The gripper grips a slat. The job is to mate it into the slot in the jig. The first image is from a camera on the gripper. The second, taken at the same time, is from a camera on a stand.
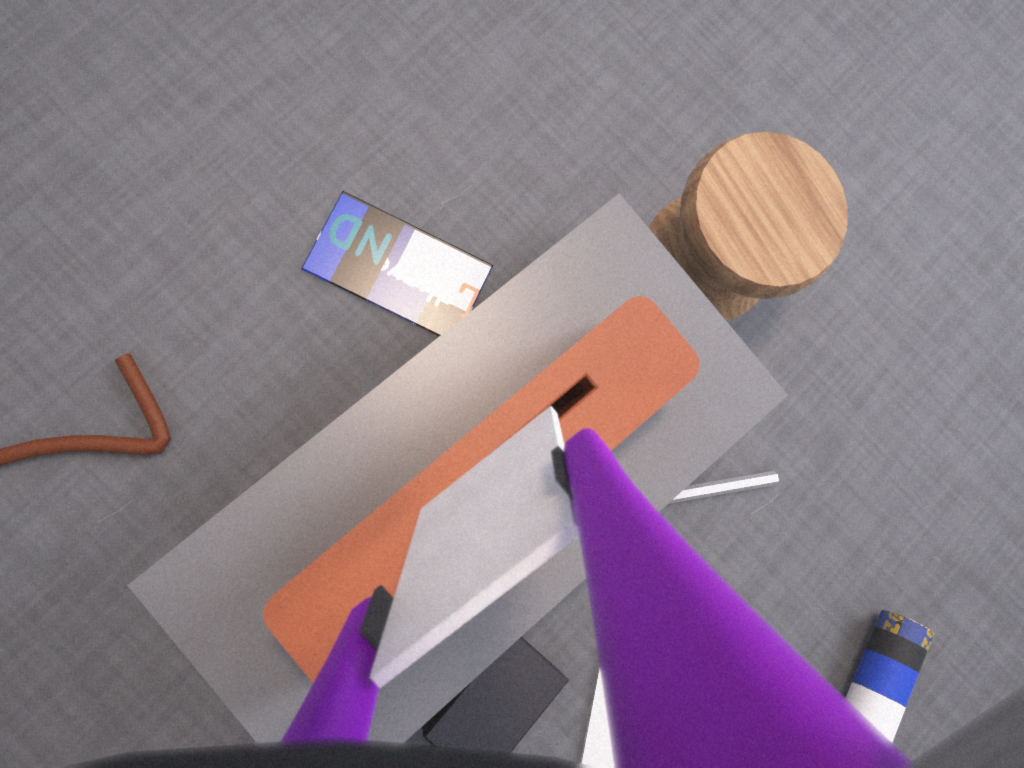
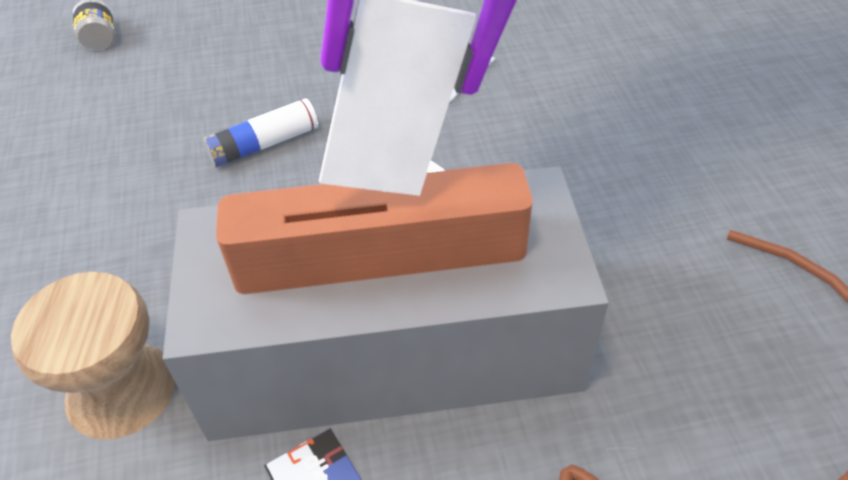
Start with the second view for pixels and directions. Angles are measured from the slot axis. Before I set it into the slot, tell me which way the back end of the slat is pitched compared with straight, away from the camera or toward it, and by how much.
Away from the camera by 9°
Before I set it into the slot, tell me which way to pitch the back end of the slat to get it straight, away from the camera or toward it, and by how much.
Toward the camera by 9°
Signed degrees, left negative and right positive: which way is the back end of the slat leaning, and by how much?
+18°
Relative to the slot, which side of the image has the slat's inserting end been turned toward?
Left
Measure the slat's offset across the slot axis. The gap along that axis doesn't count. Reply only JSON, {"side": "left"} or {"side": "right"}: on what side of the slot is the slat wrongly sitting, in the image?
{"side": "right"}
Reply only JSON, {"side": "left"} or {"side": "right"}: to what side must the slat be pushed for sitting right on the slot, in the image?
{"side": "left"}
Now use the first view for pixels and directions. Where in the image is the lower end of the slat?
(488, 461)
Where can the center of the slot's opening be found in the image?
(531, 431)
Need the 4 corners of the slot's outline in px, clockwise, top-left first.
(464, 478), (586, 375), (595, 387), (474, 490)
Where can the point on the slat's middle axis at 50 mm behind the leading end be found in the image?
(479, 549)
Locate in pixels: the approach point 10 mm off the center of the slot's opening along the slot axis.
(538, 428)
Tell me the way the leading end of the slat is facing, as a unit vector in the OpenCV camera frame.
[0.00, -0.20, 0.98]
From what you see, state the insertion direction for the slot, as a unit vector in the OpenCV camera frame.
[-0.14, 0.13, 0.98]
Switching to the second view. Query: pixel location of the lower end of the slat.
(370, 188)
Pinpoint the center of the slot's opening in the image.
(336, 212)
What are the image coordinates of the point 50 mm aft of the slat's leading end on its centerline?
(403, 63)
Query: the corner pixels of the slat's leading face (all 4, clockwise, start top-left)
(319, 180), (418, 192), (419, 196), (319, 183)
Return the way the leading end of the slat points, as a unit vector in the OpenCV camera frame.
[-0.26, 0.77, 0.59]
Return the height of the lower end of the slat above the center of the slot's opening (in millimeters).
13 mm
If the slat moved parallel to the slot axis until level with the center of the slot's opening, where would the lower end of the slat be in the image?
(373, 211)
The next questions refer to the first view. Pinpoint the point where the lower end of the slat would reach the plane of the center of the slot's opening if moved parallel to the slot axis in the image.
(482, 463)
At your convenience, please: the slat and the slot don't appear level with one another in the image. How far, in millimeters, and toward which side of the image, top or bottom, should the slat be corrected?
Toward the top, 7 mm
